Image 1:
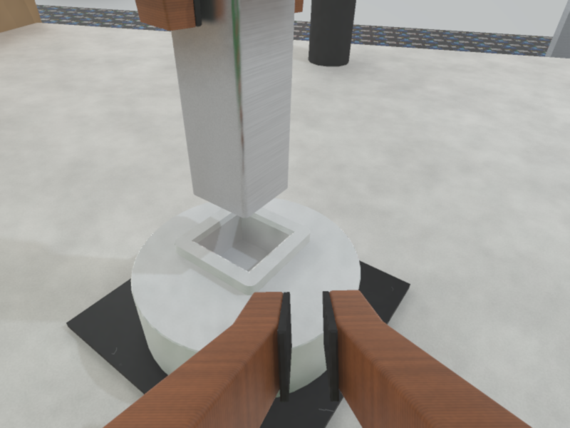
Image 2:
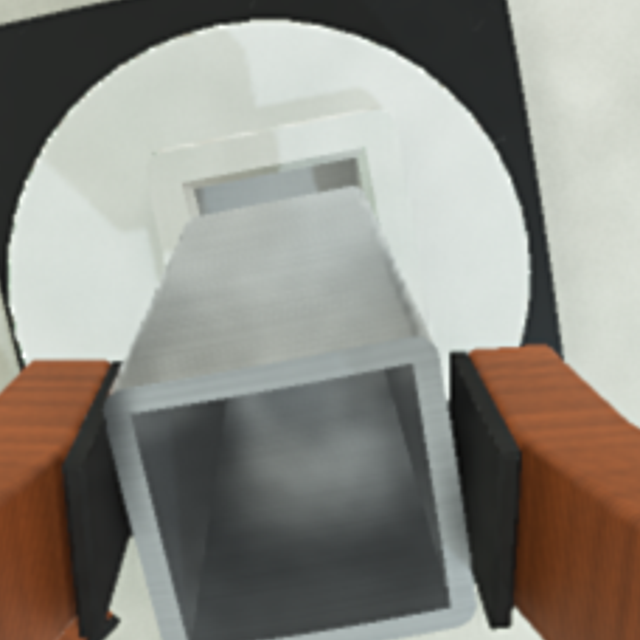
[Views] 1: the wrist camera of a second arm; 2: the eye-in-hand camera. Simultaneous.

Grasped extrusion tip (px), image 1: (241, 189)
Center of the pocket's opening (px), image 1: (244, 236)
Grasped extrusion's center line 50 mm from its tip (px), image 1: (235, 70)
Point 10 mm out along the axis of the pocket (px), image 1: (243, 219)
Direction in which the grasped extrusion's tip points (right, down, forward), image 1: [-0.03, 0.80, 0.60]
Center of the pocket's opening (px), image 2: (291, 255)
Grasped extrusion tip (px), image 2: (289, 290)
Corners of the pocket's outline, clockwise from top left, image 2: (193, 190), (357, 158), (386, 318), (226, 348)
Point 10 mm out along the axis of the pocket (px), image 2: (291, 267)
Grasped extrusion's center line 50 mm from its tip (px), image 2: (293, 393)
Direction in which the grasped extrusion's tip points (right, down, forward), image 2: [0.04, -0.11, 0.99]
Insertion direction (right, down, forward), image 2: [0.04, -0.11, 0.99]
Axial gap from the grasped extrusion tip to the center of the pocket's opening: 26.3 mm
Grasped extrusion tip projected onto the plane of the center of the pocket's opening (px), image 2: (288, 255)
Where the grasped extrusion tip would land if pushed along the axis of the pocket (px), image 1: (243, 236)
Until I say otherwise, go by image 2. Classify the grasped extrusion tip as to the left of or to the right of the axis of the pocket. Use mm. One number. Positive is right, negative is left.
-0.5
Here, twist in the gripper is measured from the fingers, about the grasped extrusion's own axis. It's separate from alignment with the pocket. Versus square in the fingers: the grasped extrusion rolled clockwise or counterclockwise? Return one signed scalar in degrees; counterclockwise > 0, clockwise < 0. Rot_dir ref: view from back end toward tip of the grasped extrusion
9
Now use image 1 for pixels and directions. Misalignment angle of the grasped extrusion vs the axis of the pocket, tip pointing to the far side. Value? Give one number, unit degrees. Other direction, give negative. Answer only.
0
